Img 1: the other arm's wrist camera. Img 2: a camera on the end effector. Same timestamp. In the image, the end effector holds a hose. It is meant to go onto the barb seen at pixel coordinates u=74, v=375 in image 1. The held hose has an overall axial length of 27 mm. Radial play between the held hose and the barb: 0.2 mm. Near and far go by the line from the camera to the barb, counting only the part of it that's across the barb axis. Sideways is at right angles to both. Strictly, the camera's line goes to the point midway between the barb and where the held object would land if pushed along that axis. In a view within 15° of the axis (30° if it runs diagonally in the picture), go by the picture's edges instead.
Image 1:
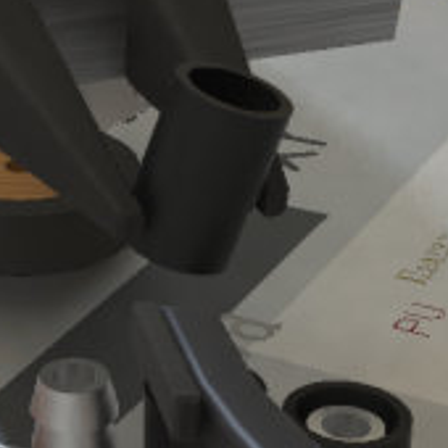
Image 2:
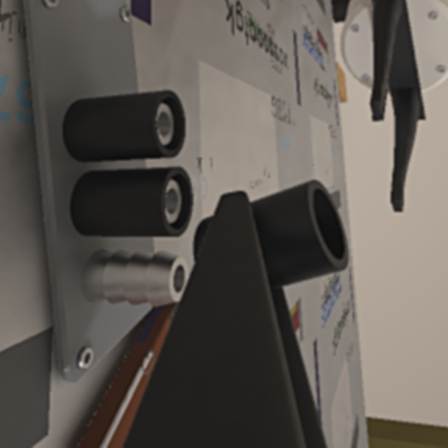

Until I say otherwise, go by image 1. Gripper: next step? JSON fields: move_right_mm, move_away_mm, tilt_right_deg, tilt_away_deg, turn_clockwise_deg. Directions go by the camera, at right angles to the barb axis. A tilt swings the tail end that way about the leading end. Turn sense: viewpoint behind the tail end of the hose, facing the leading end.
{"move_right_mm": -15.3, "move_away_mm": -10.4, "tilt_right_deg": -18, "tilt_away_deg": 1, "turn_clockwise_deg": 0}
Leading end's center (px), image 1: (173, 244)
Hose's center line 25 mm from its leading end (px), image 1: (228, 103)
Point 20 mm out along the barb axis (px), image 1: (72, 261)
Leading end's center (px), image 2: (216, 258)
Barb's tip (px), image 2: (179, 278)
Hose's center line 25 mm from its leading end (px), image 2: (318, 226)
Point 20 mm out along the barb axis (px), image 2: (251, 281)
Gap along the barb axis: 17.8 mm
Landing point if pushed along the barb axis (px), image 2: (146, 256)
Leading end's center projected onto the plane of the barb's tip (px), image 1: (172, 343)
